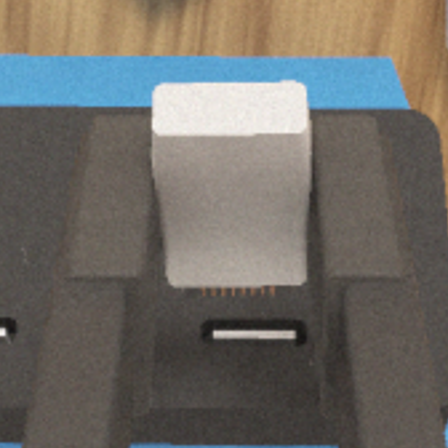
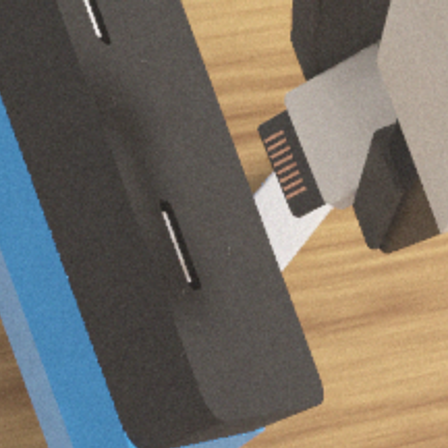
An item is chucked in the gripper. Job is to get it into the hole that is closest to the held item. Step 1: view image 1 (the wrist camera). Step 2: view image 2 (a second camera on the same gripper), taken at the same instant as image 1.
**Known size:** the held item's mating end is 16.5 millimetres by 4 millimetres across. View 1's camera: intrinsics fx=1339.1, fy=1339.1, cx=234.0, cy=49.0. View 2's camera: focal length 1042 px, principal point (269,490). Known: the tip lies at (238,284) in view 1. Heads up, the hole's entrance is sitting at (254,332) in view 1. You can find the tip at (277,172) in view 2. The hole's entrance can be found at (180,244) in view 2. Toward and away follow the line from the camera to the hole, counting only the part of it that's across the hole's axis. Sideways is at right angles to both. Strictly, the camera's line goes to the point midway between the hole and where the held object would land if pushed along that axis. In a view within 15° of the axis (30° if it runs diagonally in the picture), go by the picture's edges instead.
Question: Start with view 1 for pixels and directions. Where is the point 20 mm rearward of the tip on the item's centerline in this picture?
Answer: (234,213)
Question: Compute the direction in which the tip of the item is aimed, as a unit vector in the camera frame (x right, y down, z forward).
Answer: [0.03, 0.61, 0.79]
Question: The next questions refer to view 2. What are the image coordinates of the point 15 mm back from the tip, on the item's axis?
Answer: (357,129)
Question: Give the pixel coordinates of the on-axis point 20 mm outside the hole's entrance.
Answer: (275,195)
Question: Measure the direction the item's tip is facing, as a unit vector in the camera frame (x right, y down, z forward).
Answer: [-0.85, 0.35, 0.39]
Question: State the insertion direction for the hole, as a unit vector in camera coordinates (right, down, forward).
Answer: [-0.85, 0.32, 0.43]
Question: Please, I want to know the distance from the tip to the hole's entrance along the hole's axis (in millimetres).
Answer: 22.6 mm
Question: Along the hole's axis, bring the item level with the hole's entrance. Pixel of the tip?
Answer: (168,230)
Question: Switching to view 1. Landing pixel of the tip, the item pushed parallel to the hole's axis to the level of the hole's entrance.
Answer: (238,346)
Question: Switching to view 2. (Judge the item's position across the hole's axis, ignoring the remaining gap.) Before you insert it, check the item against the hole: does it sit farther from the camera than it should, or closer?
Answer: Closer
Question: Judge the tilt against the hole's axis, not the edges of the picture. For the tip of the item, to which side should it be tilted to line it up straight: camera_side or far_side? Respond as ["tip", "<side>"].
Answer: ["tip", "far_side"]
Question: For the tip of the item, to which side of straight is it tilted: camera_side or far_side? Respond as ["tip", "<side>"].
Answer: ["tip", "camera_side"]
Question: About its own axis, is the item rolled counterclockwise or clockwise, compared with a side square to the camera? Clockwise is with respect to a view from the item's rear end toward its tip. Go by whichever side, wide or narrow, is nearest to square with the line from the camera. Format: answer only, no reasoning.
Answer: clockwise
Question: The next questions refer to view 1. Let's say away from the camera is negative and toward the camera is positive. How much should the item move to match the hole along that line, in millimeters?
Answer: -2.6 mm
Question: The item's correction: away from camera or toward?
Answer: Away from the camera.
